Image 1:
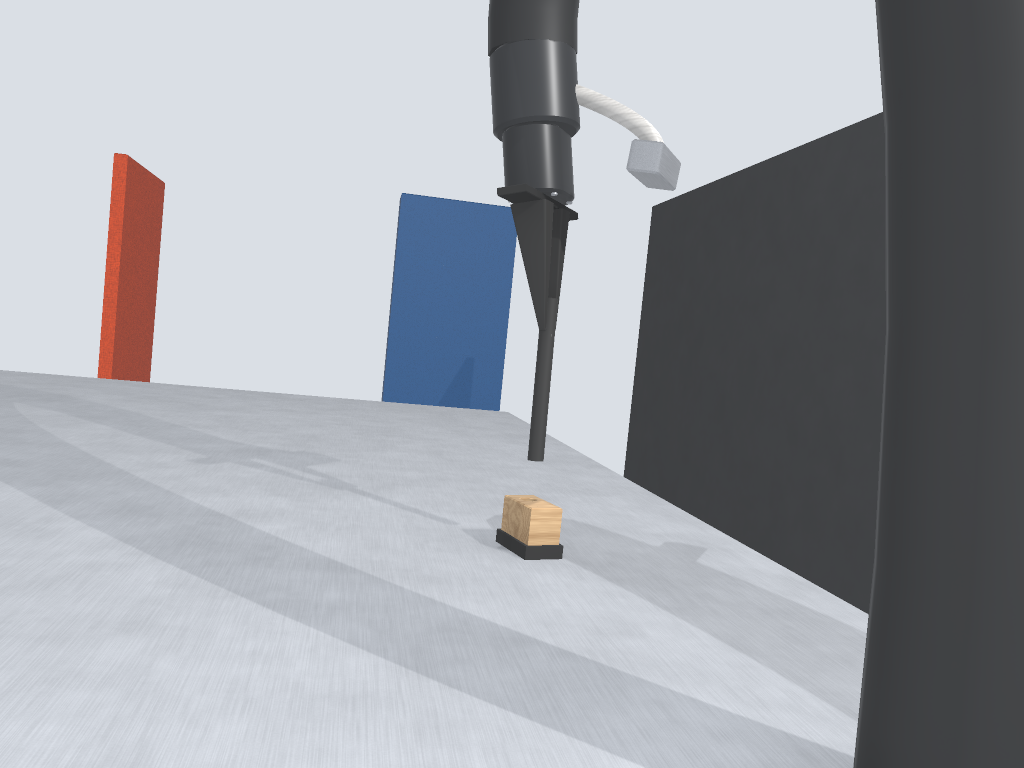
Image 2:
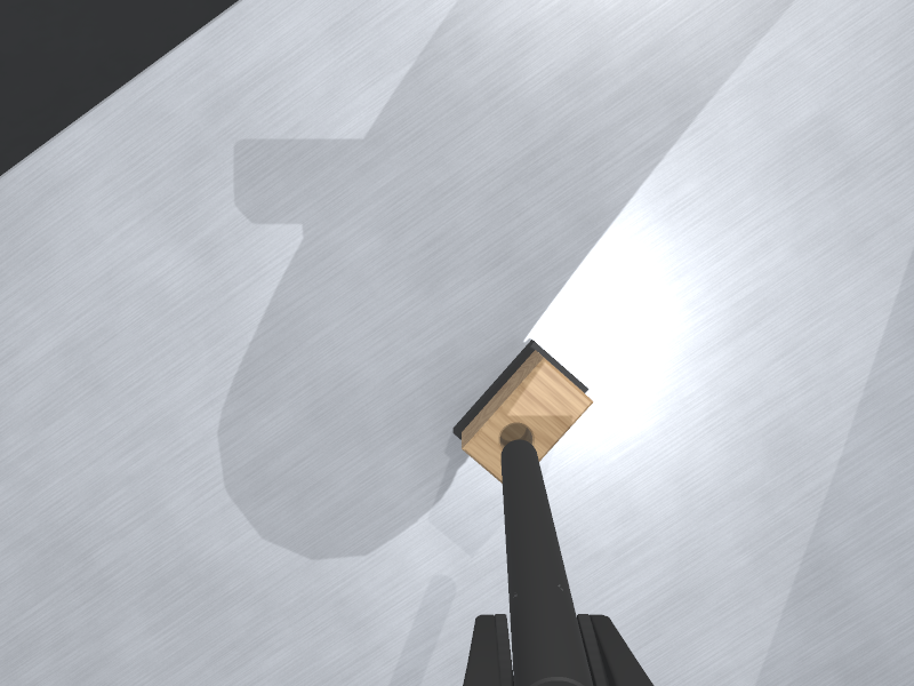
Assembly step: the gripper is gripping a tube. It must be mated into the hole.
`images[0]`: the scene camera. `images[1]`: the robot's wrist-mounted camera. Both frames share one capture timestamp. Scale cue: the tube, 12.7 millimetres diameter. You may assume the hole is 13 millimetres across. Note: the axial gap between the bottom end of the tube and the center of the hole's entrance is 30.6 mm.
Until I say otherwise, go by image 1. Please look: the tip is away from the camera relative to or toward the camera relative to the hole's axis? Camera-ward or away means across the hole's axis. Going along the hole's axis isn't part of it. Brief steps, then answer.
Image 1: tip at (535,460), hole at (528,499)
Image 2: tip at (519,457), hole at (516,440)
Let g be the gap along the axis, d the offset away from image 1's camera, and s the offset to the right in image 1
s ≈ 2.5 mm
In image 1 it looks 30.3 mm out along the axis: 0.98 g + 0.19 d = 30.3
In image 2 it looks -1.0 mm across the axis (right is positive): -1.0 d - 0.03 s = -1.0
Solving: g = 30.7 mm, d = 0.9 mm
Final answer: away
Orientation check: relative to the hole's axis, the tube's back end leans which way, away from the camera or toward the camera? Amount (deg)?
3 degrees away
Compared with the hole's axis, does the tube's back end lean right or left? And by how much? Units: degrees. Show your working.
Tip at (535,460)
50 mm back along its center line: (541,396)
If it were straight, that would be at (541,397)
The difference has a component of 0.7 px left
At about 1.28 px/mm, that's 0.7 / 1.28 = 0.5 mm
Its back end leans asin(0.5 / 50) = 1° that way, so its tip points right
Final answer: 1 degree left
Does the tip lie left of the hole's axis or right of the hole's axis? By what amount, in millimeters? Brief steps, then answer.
Tip at (535,460), hole at (528,499)
Gap along the axis ≈ 30.6 mm
Pushed straight in, it lands at (531,499)
Its miss has a component of 3.2 px right
Scale that way ≈ 1.28 px/mm
Offset = 3.2 / 1.28 = 2.5 mm
Final answer: 2.5 mm right
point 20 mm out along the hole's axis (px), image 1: (530,473)
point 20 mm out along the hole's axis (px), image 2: (521,454)
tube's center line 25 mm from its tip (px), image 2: (522,482)
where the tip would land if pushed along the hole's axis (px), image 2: (511,435)
